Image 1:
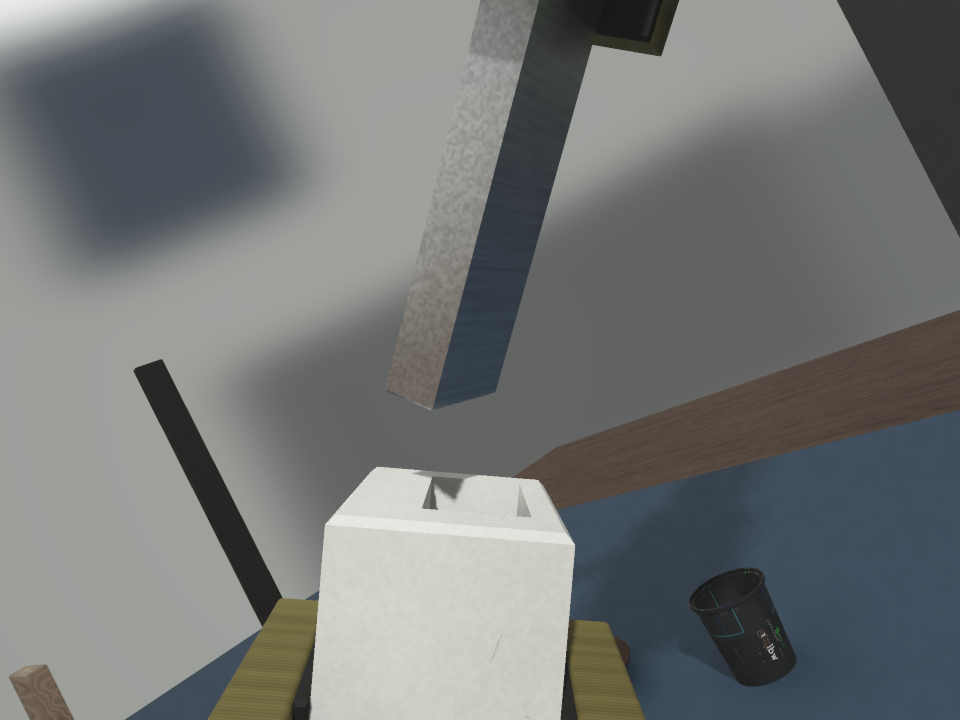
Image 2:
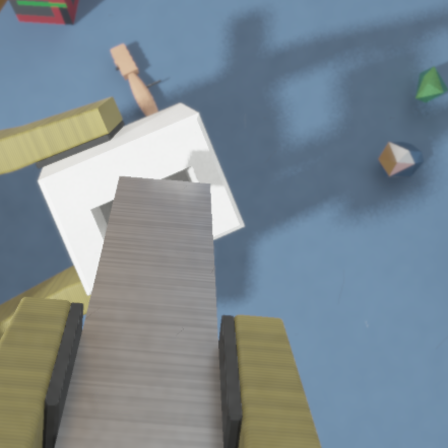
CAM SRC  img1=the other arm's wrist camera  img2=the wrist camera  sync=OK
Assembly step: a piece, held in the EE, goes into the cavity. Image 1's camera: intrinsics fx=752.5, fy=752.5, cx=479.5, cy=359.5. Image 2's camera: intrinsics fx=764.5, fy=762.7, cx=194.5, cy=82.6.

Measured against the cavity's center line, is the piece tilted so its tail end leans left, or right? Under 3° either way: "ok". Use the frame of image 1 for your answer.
Right
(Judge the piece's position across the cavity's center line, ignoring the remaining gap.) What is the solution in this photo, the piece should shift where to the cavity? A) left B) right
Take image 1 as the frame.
B
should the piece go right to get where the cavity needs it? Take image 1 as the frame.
yes
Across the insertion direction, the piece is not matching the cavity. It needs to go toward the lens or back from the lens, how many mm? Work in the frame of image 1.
Toward the lens, 3.7 mm.
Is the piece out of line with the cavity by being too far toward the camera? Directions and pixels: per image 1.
No
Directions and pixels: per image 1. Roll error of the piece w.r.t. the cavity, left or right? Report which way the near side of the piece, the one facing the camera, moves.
Left
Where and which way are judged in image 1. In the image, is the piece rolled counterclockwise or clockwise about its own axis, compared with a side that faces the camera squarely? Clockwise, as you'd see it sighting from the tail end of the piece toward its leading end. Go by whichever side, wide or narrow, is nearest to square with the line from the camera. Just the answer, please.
Clockwise
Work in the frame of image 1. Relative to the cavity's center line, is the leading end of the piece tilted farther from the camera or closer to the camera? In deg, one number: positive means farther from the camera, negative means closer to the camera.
13
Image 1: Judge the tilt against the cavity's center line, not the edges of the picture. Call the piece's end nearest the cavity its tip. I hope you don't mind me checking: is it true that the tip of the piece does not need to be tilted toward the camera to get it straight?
No
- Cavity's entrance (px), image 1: [476, 494]
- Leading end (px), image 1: [443, 392]
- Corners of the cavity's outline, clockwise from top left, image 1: [432, 476], [519, 483], [531, 517], [421, 508]
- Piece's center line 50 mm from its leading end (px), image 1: [532, 53]
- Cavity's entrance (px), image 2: [153, 214]
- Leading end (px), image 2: [163, 196]
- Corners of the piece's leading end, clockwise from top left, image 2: [119, 174], [210, 182], [206, 216], [116, 208]
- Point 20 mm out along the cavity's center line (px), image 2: [161, 234]
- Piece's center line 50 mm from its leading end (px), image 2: [150, 333]
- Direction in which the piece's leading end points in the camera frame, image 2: [0.00, -0.28, 0.96]
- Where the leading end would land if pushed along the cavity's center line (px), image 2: [157, 184]
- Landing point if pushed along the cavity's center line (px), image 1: [435, 486]
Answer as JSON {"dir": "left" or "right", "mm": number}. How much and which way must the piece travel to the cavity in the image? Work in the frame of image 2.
{"dir": "left", "mm": 1.0}
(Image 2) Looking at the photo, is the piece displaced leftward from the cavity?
No
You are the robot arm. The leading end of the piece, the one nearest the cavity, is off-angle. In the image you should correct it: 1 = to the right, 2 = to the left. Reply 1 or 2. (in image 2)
2
